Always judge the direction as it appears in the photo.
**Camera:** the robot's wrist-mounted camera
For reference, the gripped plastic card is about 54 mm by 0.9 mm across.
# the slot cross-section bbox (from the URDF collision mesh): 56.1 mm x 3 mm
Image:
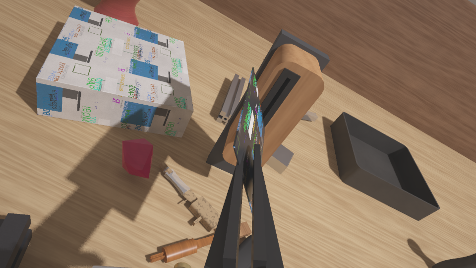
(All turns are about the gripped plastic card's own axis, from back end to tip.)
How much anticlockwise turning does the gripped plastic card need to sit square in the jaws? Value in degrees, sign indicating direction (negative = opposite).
-12
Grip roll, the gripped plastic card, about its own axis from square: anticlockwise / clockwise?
Anticlockwise
